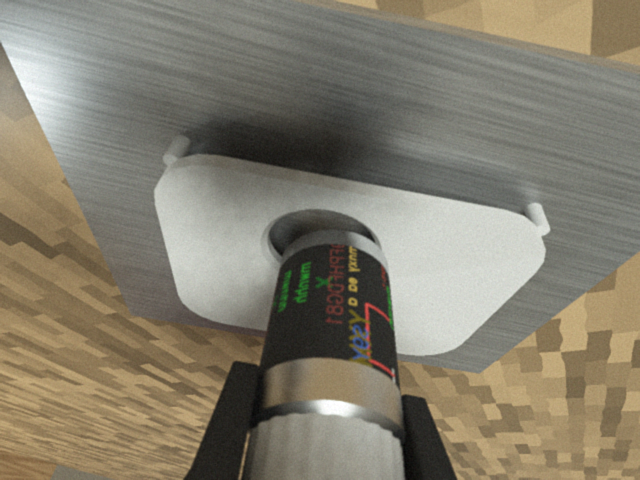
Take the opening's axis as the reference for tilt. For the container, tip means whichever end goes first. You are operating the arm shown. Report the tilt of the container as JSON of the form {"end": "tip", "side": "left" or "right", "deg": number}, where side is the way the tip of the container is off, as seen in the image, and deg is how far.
{"end": "tip", "side": "left", "deg": 2}
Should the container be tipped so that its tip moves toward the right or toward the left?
Its tip should move toward the right.
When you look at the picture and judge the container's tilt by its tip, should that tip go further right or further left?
The tip should go further right.
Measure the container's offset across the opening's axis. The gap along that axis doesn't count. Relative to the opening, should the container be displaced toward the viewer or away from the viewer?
Toward the viewer
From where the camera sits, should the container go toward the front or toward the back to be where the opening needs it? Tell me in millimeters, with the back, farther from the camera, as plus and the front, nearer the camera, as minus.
-1 mm
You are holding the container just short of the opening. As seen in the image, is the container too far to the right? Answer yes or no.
Yes
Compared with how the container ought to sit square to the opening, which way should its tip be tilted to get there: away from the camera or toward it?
Toward it
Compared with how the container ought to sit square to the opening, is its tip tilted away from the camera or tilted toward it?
Away from the camera
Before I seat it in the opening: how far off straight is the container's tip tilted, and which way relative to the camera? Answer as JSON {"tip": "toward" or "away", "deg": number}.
{"tip": "away", "deg": 8}
